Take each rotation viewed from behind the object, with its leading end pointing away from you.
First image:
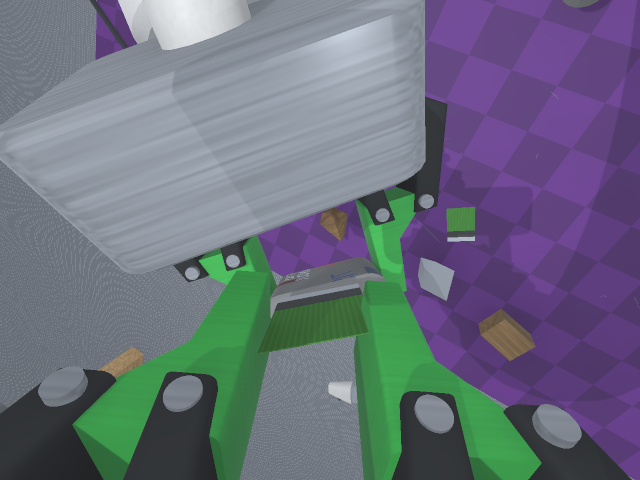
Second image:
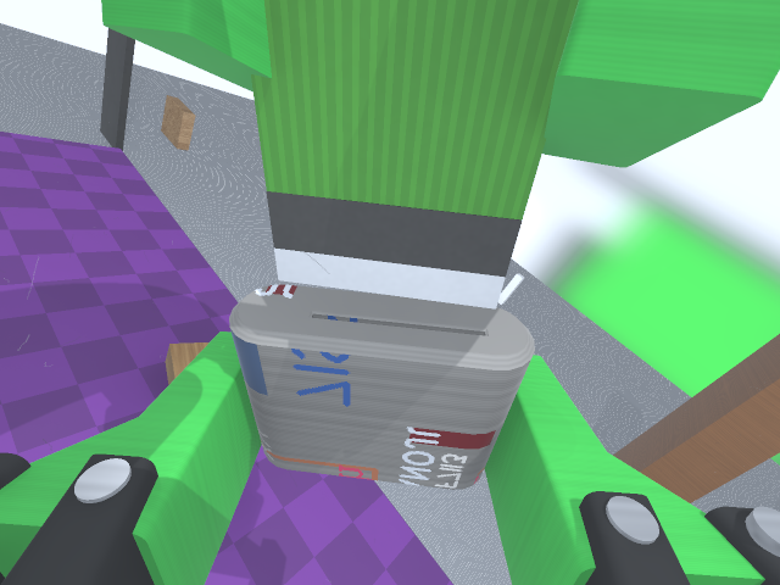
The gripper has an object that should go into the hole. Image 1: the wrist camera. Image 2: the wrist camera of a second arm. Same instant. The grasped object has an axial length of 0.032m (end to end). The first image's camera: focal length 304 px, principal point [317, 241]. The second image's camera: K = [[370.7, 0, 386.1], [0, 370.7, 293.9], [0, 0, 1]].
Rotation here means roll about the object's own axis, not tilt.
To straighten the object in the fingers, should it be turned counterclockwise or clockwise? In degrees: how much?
clockwise, 16 deg
